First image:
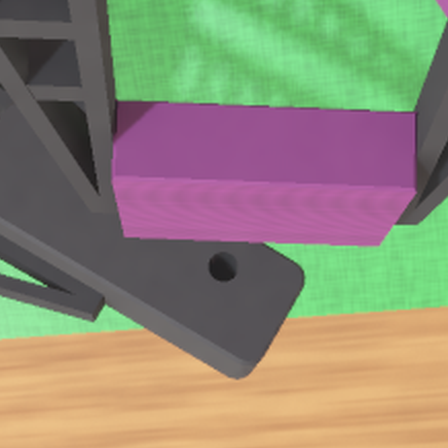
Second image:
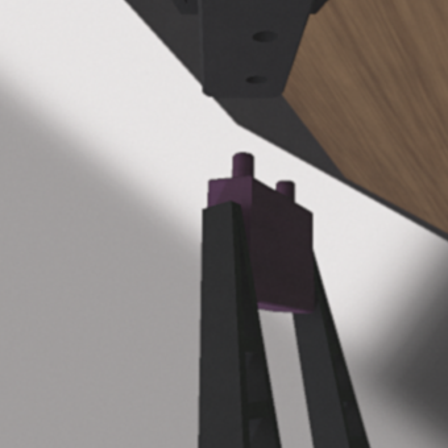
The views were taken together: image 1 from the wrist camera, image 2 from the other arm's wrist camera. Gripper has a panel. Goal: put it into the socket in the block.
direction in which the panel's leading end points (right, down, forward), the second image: [0.04, -0.96, 0.28]
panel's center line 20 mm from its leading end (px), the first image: (259, 176)
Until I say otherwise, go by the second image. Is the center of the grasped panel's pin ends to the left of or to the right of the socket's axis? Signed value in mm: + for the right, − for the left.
+1
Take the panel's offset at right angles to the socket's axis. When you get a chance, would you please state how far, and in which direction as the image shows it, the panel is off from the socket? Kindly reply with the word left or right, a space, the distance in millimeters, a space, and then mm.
right 1 mm
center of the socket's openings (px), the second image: (260, 60)
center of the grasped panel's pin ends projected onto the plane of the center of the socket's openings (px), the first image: (234, 260)
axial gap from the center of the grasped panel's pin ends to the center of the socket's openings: 21 mm
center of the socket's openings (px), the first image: (162, 230)
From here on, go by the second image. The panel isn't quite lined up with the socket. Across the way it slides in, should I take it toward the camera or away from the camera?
toward
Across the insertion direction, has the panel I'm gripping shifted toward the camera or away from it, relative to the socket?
It has shifted away from the camera.
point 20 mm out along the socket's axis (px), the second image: (262, 149)
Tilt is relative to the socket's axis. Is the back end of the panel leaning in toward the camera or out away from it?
toward
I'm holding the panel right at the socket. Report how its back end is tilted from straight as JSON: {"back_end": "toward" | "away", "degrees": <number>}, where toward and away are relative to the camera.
{"back_end": "toward", "degrees": 3}
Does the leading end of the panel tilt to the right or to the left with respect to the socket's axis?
right
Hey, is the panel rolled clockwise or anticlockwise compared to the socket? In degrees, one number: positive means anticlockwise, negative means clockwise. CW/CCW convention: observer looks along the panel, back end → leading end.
+28
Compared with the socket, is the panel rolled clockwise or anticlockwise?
anticlockwise
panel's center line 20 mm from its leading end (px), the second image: (264, 256)
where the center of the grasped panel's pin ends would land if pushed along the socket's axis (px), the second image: (264, 81)
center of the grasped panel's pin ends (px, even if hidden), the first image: (250, 222)
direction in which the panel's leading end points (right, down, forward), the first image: [-0.02, 0.09, 1.00]
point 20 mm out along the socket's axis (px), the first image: (168, 190)
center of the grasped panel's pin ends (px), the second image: (266, 168)
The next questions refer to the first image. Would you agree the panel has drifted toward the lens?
Yes
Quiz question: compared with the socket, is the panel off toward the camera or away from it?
Toward it
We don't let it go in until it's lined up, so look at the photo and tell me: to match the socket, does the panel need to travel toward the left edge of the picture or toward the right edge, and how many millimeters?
Toward the left edge, 13 mm
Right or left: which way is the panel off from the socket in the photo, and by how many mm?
Right, 13 mm
